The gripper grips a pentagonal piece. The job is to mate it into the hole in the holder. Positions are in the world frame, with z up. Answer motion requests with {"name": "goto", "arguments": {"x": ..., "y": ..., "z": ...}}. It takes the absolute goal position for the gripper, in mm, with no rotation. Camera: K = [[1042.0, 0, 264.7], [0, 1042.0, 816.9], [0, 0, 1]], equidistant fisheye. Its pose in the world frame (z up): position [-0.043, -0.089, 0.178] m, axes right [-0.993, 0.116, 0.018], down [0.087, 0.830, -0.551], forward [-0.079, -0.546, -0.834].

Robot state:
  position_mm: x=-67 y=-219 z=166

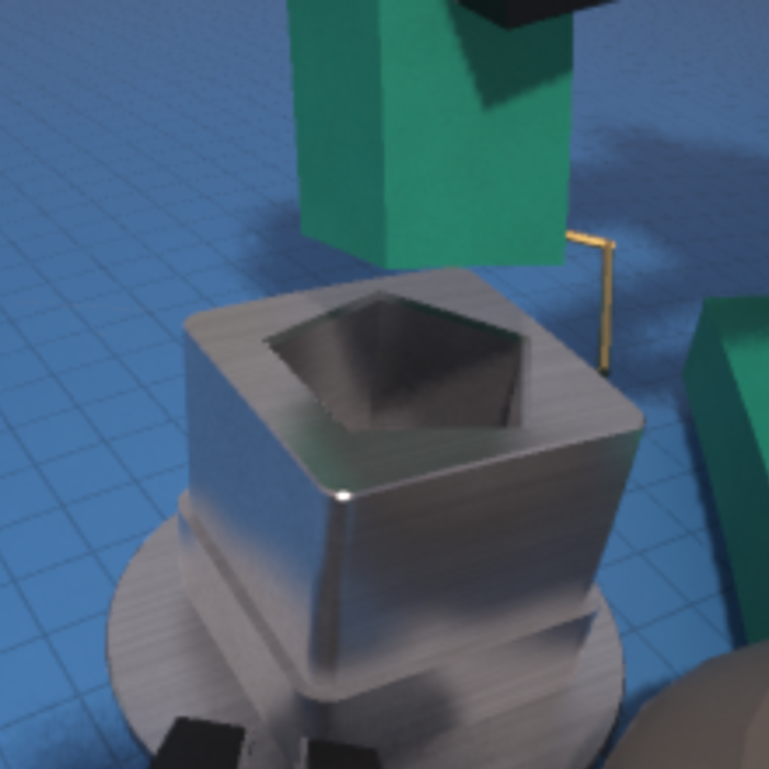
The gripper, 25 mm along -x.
{"name": "goto", "arguments": {"x": -92, "y": -219, "z": 166}}
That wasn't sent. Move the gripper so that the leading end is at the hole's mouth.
{"name": "goto", "arguments": {"x": -63, "y": -214, "z": 150}}
